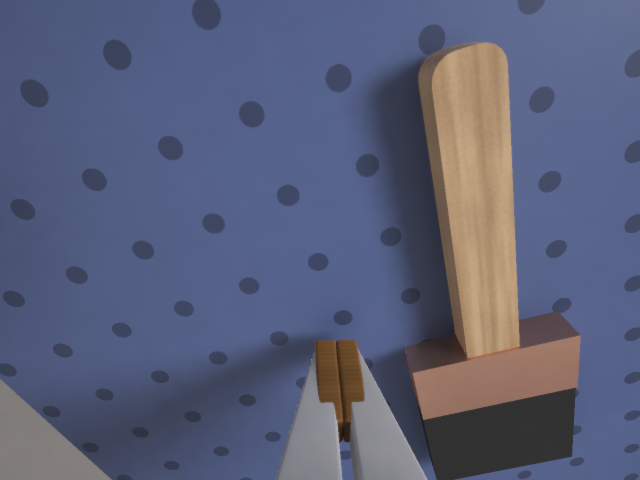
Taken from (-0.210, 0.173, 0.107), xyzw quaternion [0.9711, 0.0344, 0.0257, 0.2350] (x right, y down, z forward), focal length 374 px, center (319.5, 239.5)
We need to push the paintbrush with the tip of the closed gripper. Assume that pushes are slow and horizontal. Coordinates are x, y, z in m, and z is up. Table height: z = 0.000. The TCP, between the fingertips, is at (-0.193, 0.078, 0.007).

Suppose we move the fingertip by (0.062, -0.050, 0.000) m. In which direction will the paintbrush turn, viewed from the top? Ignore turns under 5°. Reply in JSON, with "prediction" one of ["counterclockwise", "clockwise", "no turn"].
{"prediction": "counterclockwise"}
